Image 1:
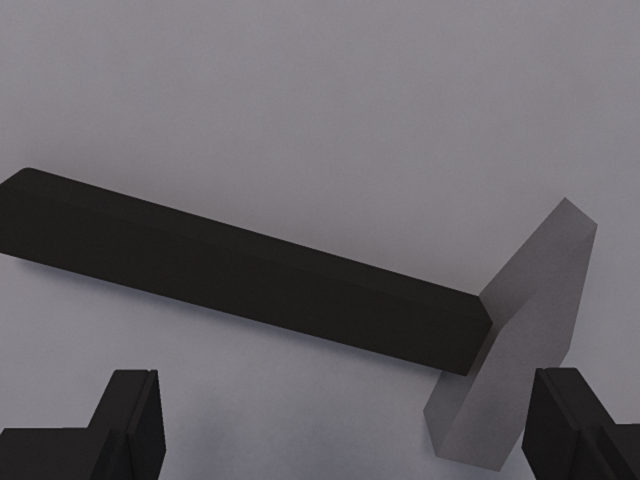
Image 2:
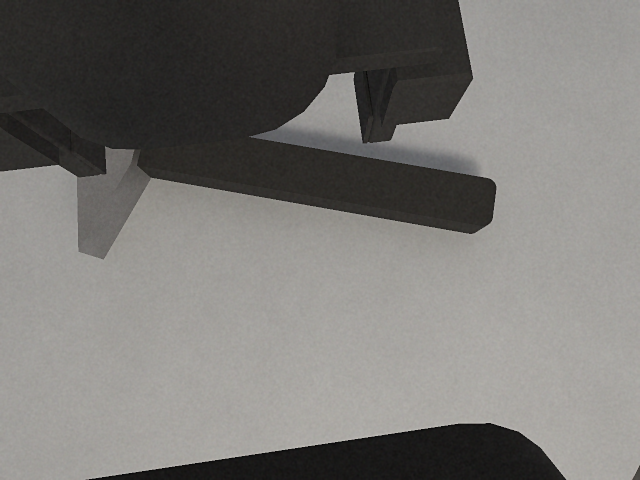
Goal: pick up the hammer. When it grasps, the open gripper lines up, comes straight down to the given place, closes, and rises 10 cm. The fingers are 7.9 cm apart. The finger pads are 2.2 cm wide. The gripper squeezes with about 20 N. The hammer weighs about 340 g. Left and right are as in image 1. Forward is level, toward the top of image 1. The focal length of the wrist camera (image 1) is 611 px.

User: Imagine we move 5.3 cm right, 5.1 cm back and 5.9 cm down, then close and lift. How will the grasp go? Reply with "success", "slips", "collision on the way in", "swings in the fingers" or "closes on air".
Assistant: success

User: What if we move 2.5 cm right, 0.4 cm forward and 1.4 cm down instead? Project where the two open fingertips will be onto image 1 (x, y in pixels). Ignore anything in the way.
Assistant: (281, 354) and (613, 353)

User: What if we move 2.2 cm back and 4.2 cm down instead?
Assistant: (200, 378) and (469, 377)
